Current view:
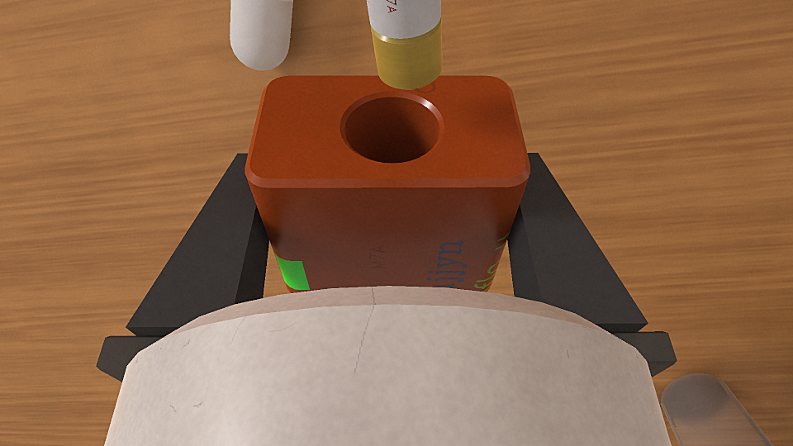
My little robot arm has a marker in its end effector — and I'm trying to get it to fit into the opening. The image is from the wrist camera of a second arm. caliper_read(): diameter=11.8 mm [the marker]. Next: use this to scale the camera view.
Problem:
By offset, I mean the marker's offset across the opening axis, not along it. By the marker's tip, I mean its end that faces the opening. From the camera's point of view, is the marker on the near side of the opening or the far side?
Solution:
The far side.

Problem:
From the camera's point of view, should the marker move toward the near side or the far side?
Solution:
Toward the near side.

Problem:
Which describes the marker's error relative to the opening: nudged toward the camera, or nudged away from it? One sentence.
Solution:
It's nudged away from the camera.

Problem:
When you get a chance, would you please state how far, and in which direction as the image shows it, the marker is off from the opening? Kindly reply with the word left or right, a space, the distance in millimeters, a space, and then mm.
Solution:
right 3 mm

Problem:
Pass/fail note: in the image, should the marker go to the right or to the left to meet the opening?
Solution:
To the left

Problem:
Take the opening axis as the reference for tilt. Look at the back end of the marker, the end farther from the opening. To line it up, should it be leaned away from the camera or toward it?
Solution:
Away

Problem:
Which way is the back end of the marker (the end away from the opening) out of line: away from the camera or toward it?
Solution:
Toward it

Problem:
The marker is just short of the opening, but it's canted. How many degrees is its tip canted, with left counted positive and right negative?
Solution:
-6°

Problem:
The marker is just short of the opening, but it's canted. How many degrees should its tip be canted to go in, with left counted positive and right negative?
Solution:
+6°
